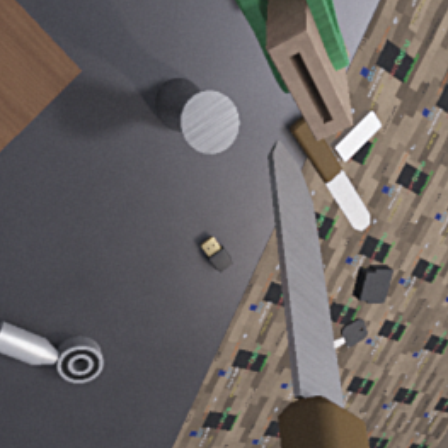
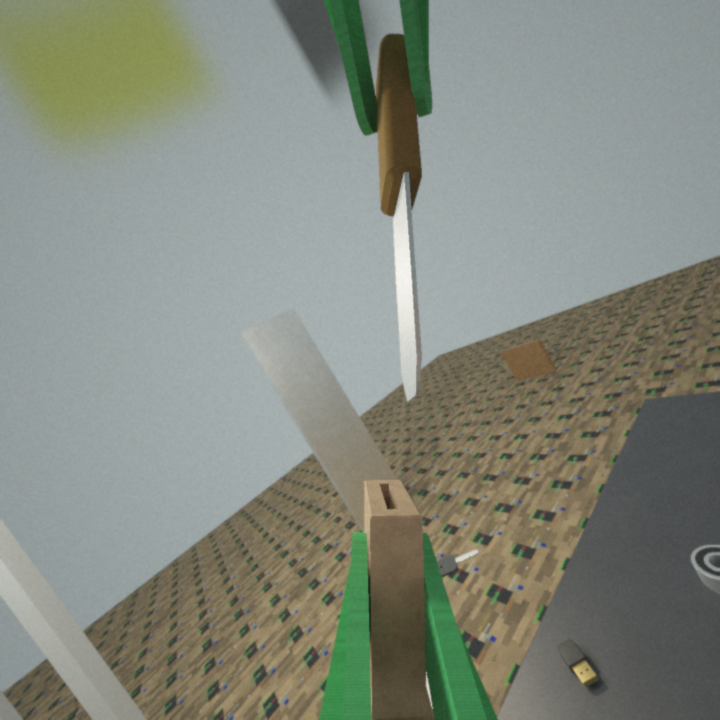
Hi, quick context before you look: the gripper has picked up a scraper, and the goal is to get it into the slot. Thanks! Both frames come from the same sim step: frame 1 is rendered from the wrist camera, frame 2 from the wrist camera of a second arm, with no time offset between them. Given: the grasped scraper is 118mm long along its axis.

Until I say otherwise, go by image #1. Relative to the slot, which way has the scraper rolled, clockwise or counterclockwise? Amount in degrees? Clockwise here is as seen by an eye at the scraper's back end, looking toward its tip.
2° counterclockwise
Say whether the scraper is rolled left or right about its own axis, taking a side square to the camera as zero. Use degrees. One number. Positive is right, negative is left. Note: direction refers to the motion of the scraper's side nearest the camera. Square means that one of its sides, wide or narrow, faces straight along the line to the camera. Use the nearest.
-23
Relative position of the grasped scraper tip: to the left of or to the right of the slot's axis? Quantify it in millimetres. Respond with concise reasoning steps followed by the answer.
Tip at (288, 153), slot at (312, 90)
Gap along the axis ≈ 23.4 mm
Pushed straight in, it lands at (287, 97)
Its miss has a component of 25.1 px left
Scale that way ≈ 4.02 px/mm
Offset = 25.1 / 4.02 = 6.2 mm
=> 6.2 mm left
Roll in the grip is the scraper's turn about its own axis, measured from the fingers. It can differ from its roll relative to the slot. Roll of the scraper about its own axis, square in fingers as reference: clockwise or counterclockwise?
counterclockwise
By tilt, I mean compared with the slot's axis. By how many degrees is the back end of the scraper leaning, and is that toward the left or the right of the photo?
5°, toward the right.
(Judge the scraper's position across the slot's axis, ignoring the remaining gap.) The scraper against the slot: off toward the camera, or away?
away
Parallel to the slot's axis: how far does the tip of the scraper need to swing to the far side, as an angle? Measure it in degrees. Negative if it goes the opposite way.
10
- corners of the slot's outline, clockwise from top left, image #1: (288, 57), (299, 51), (333, 119), (323, 124)
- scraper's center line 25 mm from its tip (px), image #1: (300, 244)
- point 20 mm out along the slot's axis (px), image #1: (315, 137)
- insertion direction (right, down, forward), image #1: [-0.02, -0.80, 0.59]
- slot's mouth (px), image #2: (388, 494)
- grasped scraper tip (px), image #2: (412, 398)
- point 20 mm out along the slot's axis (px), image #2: (386, 412)
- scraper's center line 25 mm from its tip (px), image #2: (407, 306)
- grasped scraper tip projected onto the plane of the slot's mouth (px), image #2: (414, 495)
